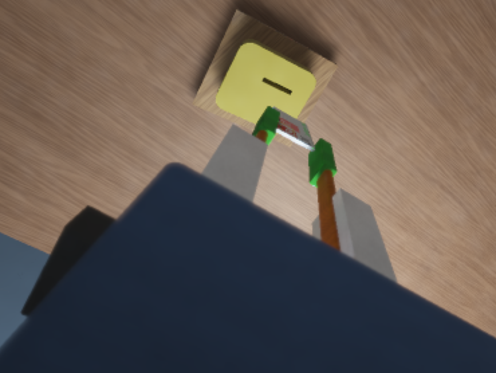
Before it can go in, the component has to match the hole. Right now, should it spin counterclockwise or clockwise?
counterclockwise
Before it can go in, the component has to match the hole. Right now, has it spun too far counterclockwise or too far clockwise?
clockwise
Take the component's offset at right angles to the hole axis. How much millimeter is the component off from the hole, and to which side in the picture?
4 mm to the right
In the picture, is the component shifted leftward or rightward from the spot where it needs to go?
It's shifted rightward.
